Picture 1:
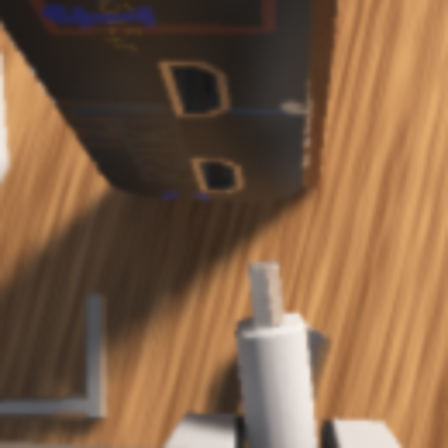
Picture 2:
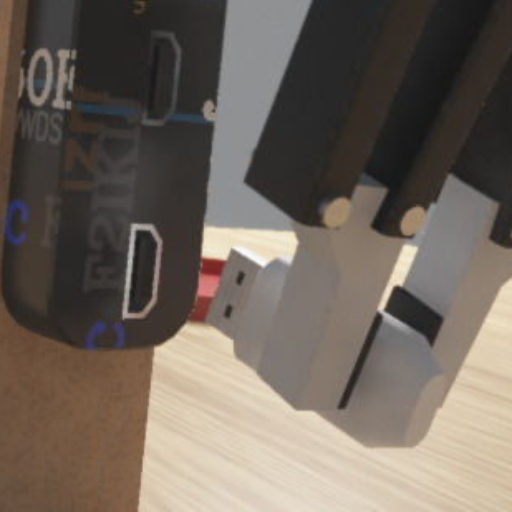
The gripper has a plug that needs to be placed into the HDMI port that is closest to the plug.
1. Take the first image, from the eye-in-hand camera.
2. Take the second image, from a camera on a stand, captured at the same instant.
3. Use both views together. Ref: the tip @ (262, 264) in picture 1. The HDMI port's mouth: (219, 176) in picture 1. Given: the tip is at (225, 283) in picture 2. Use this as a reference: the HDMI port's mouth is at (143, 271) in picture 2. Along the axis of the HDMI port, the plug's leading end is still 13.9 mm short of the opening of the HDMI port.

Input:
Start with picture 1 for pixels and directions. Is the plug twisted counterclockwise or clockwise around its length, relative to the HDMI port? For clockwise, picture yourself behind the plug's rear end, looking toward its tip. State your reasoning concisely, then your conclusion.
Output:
Across its tip, its midline runs from (247, 266) to (277, 262)
Matched to the HDMI port, that would run from (247, 265) to (277, 262)
So it's rolled about 2° clockwise
Final answer: clockwise
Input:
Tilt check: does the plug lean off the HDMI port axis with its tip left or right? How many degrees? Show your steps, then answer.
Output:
Tip at (262, 264)
20 mm back along its center line: (276, 391)
If it were straight, that would be at (255, 395)
The difference has a component of 21.7 px right
At about 6.54 px/mm, that's 21.7 / 6.54 = 3.3 mm
Its rear end leans asin(3.3 / 20) = 9° that way, so its tip points left
Final answer: left, 9 deg
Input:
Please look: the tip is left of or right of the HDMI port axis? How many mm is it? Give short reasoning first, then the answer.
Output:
Tip at (262, 264), HDMI port at (219, 176)
Gap along the axis ≈ 13.9 mm
Pushed straight in, it lands at (266, 177)
Its miss has a component of 47.4 px right
Scale that way ≈ 6.48 px/mm
Offset = 47.4 / 6.48 = 7.3 mm
Final answer: right, 7.3 mm
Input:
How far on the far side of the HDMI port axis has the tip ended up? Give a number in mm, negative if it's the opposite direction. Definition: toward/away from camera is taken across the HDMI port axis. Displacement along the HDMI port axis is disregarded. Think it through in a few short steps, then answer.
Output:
Picture 1: tip at (262, 264), HDMI port at (219, 176)
Picture 2: tip at (225, 283), HDMI port at (143, 271)
Let g be the gap along the axis, d the offset away from picture 1's camera, and s the offset to the right in picture 1
s ≈ 7.3 mm
In picture 1 it looks 13.0 mm out along the axis: 0.95 g + 0.31 d - 0.01 s = 13.0
In picture 2 it looks -1.5 mm across the axis (down is positive): 0.99 d - 0.13 s = -1.5
Solving: g = 13.9 mm, d = -0.6 mm
Final answer: -0.6
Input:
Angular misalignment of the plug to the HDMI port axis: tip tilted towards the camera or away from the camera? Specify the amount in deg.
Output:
towards, 16 deg
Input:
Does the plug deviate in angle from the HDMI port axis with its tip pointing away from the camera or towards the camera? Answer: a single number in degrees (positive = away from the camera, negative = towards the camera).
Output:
-16
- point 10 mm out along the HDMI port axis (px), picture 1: (215, 238)
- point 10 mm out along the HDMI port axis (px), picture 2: (177, 280)
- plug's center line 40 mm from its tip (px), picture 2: (407, 399)
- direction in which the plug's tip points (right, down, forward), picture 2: [-0.66, -0.36, 0.66]
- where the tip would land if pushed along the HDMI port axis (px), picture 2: (175, 271)
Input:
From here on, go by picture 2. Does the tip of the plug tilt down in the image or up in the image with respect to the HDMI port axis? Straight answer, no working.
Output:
up
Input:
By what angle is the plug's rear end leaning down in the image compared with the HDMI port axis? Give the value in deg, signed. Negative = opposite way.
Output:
15
